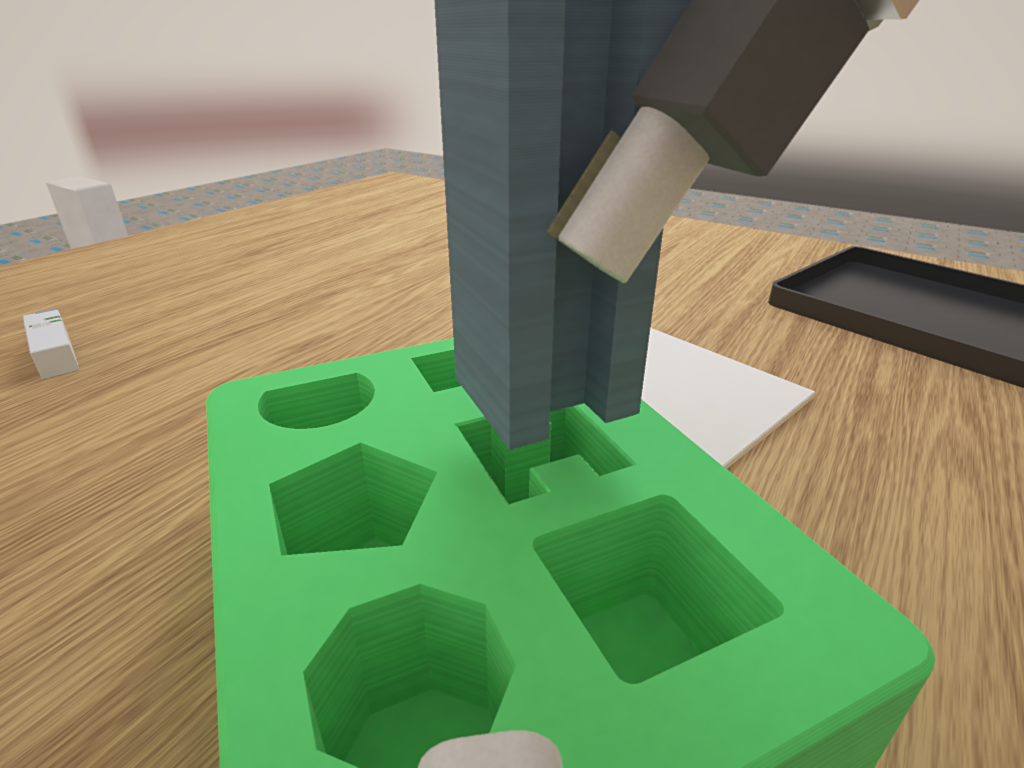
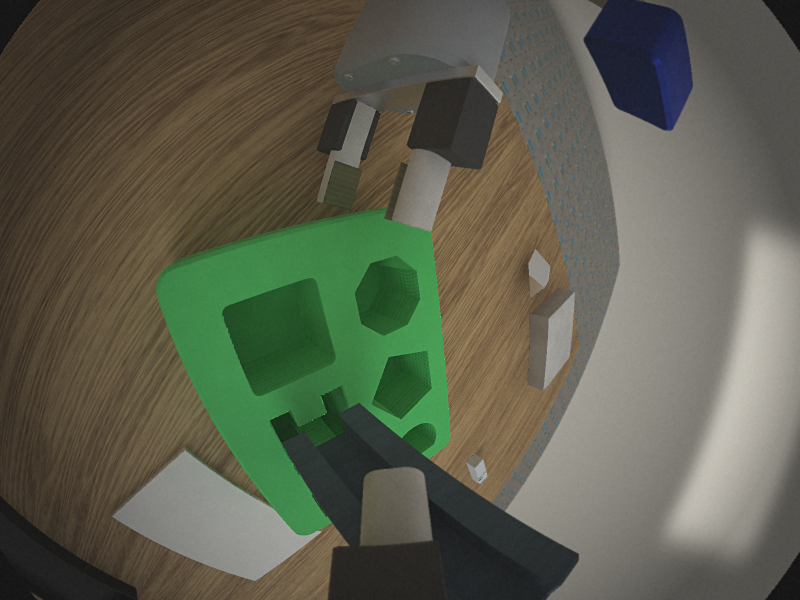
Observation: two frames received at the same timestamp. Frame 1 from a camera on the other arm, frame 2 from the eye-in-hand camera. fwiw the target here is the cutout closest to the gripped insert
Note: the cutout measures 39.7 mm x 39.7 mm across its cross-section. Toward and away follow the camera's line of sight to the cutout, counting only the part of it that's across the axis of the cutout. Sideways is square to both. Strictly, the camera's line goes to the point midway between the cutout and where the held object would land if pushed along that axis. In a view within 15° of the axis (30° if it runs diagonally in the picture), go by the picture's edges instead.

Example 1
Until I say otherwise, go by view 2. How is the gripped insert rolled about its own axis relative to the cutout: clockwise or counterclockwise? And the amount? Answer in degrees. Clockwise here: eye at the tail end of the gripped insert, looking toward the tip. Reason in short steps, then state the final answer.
Across its tip, its midline runs from [299, 468] to [364, 432]
Matched to the cutout, that would run from [299, 468] to [364, 432]
So it's rolled about 0°
Answer: 0°
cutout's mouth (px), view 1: [541, 443]
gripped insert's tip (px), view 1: [543, 398]
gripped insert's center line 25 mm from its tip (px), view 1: [545, 319]
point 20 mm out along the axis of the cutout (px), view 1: [543, 386]
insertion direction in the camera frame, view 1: [0.00, 0.86, 0.51]
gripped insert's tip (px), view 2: [332, 450]
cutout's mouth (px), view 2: [318, 432]
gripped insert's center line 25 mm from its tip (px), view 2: [360, 483]
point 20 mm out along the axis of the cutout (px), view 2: [336, 455]
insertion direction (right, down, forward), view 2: [-0.62, -0.19, 0.77]
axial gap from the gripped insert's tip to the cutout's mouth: 15.9 mm
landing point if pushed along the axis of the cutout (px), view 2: [318, 432]
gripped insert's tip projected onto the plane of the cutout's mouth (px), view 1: [541, 443]
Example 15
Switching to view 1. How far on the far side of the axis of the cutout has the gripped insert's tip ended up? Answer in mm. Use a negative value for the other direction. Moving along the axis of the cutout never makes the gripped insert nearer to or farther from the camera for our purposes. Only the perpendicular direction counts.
0.0
